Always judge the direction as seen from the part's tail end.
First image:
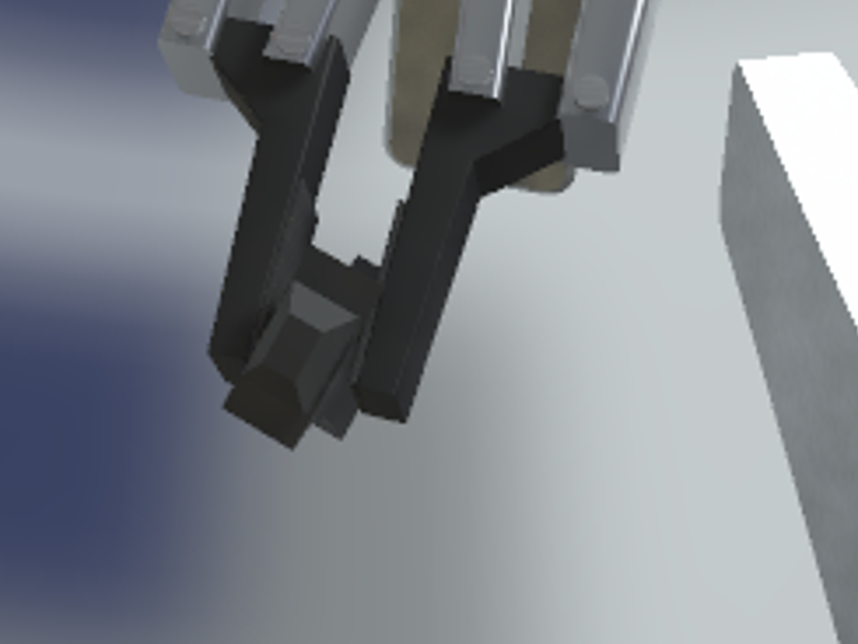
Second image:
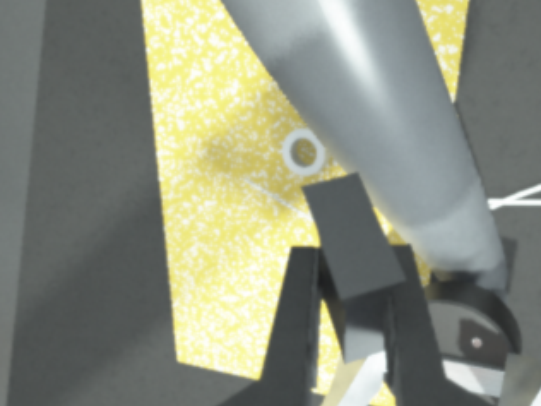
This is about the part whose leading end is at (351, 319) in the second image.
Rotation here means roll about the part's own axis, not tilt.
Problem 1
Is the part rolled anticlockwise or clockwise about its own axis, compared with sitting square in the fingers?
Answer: anticlockwise
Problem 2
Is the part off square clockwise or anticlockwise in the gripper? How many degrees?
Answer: 18° anticlockwise
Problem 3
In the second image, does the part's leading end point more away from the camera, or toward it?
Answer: away
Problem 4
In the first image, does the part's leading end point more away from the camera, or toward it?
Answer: toward
